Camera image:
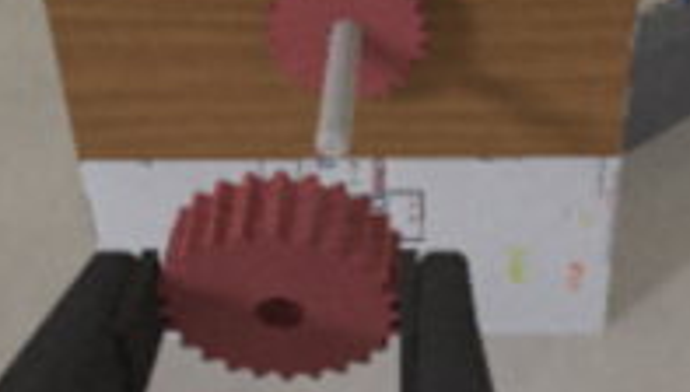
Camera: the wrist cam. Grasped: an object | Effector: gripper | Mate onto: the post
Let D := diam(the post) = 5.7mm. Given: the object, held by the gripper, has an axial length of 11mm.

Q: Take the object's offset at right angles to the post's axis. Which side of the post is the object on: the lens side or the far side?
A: the lens side

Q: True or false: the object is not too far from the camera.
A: True

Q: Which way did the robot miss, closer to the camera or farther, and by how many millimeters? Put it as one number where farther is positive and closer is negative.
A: -6 mm

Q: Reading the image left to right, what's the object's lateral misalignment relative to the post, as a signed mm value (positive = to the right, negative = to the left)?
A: -5 mm

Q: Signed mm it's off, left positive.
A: 5 mm

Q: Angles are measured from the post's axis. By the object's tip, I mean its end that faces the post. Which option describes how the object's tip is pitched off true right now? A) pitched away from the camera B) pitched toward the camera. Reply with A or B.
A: B
